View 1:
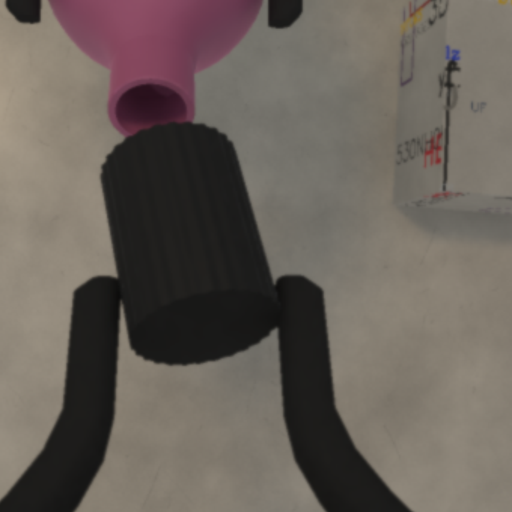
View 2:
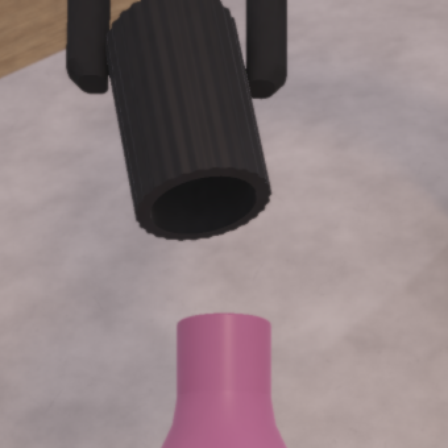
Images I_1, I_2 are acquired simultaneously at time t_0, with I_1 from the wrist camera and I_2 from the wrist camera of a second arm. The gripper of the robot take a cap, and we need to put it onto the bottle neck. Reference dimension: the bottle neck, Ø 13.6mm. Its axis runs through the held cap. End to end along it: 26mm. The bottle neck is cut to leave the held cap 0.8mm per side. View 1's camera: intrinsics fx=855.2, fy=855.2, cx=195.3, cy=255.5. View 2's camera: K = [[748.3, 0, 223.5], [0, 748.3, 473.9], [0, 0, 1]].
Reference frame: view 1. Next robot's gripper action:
Tilt the cap's tail end 11 degrees left and 8 degrees closer to the camera, pivoting on its leading end. Move the cap 3 mm left and 3 mm farther from the camera. Then slide it straight on.

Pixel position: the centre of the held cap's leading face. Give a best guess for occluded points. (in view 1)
(168, 168)

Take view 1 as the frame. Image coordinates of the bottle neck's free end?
(151, 112)

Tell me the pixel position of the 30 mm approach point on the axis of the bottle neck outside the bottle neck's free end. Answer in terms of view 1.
(146, 261)

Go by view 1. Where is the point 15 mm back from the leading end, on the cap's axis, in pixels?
(189, 257)

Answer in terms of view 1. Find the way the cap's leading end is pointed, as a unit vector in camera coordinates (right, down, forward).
[-0.20, -0.83, 0.52]

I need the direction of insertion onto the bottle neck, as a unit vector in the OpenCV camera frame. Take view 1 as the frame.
[-0.01, -0.76, 0.65]

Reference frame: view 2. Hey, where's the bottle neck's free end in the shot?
(224, 323)

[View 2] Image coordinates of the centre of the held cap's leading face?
(203, 207)

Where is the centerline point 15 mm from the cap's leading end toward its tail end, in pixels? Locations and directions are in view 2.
(184, 110)

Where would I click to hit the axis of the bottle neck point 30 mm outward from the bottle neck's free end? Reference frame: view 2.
(224, 116)

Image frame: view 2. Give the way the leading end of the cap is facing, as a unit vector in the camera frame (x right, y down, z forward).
[0.19, 0.97, -0.15]

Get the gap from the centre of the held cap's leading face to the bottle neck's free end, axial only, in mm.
16

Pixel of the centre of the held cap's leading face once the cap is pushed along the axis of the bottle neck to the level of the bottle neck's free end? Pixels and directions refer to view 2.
(203, 318)

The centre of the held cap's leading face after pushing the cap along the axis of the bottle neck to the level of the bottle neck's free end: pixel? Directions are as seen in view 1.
(169, 96)

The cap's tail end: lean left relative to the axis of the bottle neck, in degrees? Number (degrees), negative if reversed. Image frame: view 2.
11
